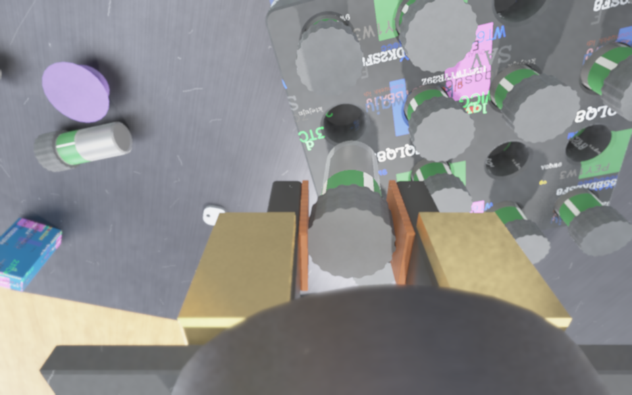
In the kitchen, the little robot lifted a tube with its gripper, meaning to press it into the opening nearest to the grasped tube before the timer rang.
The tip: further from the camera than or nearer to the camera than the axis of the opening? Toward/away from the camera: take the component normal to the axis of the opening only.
Nearer
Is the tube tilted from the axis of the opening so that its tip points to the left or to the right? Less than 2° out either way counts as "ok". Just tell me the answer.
Right
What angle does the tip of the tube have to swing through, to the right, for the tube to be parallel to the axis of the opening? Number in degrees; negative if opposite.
-4
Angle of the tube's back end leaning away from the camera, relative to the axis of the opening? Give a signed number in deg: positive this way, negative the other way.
-7
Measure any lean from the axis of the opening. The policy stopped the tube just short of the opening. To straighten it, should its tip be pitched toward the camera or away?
Its tip should be pitched toward the camera.
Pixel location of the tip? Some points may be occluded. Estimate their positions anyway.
(351,163)
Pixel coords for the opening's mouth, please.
(345,125)
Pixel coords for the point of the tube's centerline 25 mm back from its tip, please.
(351,193)
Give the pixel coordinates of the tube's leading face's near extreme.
(348,142)
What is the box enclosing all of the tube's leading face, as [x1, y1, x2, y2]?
[329, 142, 374, 183]
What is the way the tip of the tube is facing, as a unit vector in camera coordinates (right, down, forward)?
[0.09, -0.52, 0.85]
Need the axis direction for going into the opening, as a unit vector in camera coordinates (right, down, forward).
[0.00, -0.61, 0.80]
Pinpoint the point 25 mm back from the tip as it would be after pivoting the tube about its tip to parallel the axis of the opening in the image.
(356,199)
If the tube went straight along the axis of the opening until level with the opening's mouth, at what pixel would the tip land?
(345,117)
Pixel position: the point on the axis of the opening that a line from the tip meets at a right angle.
(351,172)
